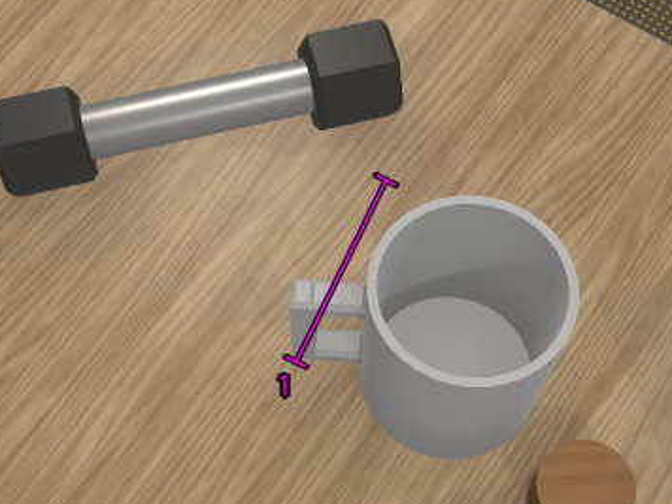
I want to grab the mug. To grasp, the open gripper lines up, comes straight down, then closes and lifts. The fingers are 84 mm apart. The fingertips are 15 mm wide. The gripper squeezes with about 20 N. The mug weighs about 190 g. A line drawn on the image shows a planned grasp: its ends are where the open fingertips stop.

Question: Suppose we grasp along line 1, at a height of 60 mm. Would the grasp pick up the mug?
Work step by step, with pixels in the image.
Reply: Open fingertips: (296, 361) and (386, 180)
Way in: clear.
The fingers overlap it by 10 mm from their tips.
Width at the pads: 13 mm
Once gripped, the pads press on it head-on.
Weight: about 190 g
Center of mass: (442, 340), 48 mm horizontally from the middle of where it's gripped
The pads can hold that.
Answer: Yes
